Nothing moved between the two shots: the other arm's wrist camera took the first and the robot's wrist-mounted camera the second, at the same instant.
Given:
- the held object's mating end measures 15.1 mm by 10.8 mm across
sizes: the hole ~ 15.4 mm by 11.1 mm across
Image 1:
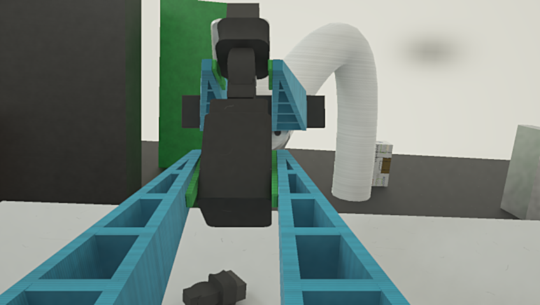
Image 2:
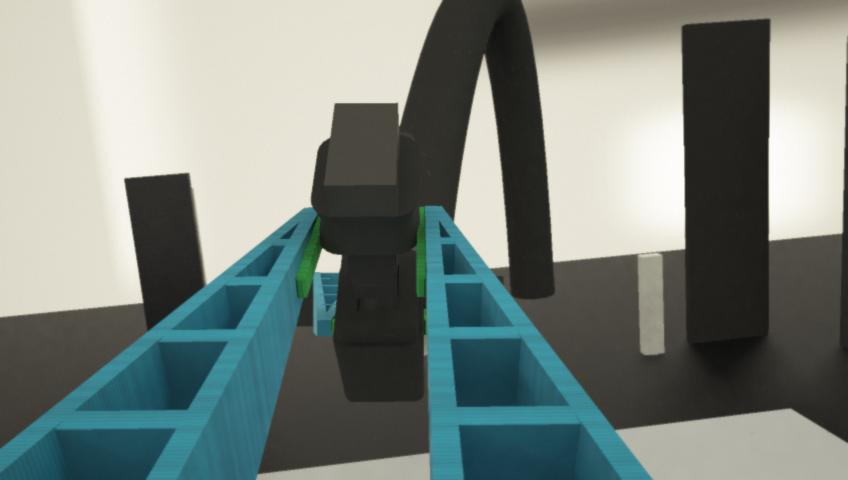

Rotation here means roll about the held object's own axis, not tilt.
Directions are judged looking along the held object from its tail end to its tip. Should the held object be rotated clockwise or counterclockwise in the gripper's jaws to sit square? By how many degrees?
0°

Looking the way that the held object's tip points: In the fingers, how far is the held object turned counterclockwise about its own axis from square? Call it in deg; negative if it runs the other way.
0

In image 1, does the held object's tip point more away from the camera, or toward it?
toward

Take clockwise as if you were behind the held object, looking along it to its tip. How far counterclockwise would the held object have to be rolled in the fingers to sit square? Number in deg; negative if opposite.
0
